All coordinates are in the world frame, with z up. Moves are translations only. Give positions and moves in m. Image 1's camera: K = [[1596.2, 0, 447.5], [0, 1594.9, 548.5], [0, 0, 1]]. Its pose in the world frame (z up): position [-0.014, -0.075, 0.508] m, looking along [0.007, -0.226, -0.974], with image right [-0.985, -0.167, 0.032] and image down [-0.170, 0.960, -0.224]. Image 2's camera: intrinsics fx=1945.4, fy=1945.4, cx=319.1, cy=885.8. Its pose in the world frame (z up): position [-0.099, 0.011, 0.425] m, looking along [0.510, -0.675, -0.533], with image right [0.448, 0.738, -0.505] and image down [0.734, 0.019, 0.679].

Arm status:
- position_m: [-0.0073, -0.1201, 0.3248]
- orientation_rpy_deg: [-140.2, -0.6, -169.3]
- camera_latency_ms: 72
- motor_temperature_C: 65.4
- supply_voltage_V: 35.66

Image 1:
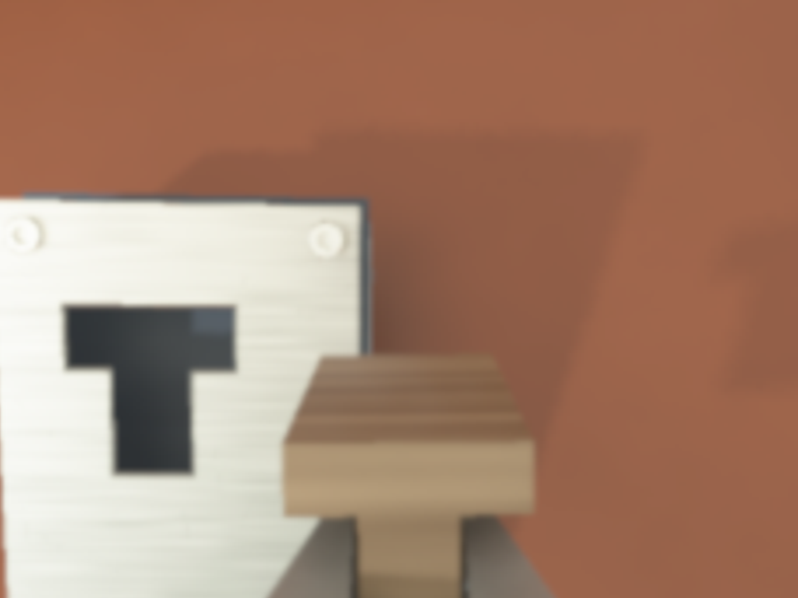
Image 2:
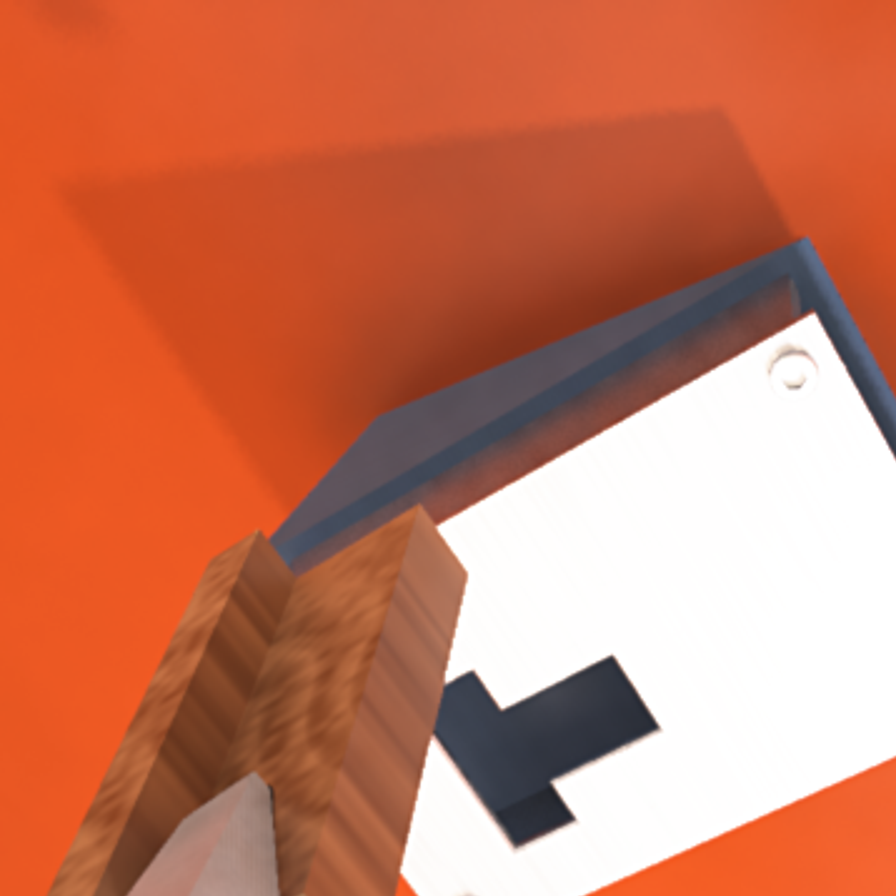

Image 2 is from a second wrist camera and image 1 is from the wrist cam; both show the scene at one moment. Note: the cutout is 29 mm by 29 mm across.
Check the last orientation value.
[-140.2, -0.6, -169.3]

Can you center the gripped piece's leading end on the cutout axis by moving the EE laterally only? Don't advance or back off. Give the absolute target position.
[0.0366, -0.1148, 0.3258]
